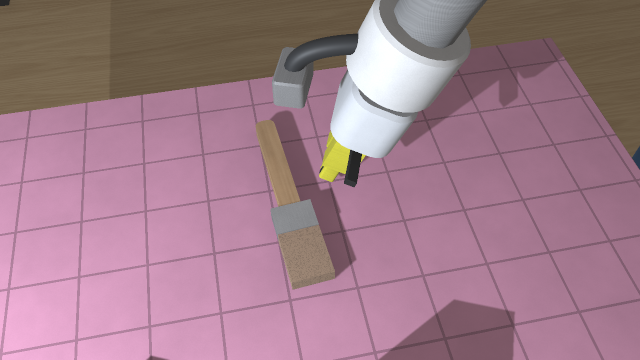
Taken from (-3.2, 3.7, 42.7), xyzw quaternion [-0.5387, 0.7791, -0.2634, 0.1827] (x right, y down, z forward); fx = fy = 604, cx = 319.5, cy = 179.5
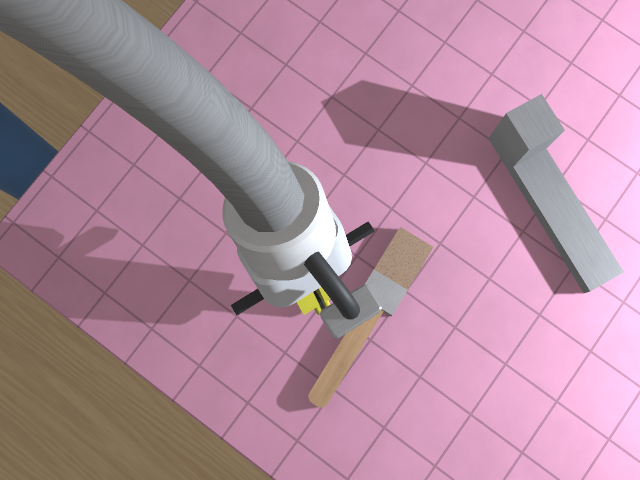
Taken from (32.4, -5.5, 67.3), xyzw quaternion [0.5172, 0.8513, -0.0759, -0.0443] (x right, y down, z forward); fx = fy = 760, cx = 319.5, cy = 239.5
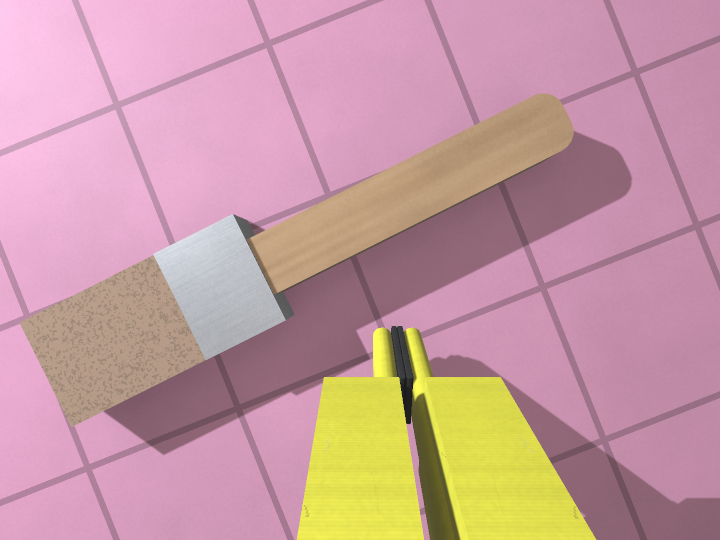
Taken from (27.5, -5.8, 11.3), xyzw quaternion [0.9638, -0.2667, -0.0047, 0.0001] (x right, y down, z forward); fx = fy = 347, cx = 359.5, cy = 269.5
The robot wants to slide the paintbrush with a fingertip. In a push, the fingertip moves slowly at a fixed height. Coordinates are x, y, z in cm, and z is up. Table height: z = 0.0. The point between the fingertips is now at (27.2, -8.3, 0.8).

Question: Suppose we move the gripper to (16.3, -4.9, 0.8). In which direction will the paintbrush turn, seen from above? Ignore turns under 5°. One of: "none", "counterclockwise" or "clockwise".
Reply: none

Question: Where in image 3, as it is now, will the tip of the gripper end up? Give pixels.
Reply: (35, 432)
